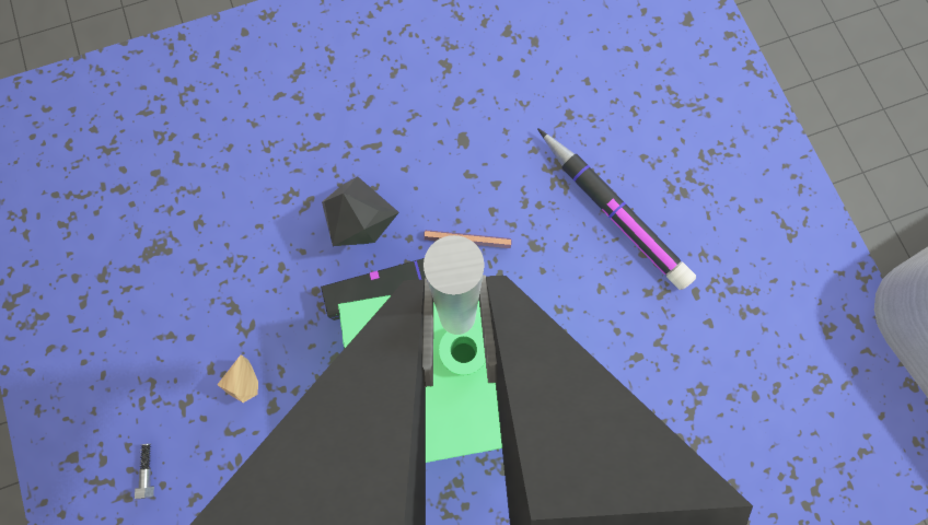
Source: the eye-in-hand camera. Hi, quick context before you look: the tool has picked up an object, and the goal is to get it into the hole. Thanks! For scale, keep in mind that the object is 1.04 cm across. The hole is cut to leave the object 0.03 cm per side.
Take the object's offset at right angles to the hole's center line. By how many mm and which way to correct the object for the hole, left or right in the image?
2.0 mm right
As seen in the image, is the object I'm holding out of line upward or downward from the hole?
upward
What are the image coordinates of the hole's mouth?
(463, 349)
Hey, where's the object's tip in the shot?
(457, 316)
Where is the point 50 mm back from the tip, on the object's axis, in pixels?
(455, 287)
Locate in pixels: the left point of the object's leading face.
(439, 316)
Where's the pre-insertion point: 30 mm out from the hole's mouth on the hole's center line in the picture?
(463, 343)
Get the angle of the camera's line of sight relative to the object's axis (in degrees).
7°
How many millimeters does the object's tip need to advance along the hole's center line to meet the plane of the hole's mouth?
Unclear when looking along the axis: probably 55 to 80 mm. A side view would help.
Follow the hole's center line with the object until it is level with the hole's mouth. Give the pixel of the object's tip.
(458, 339)
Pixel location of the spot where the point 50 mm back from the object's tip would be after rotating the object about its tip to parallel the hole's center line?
(455, 285)
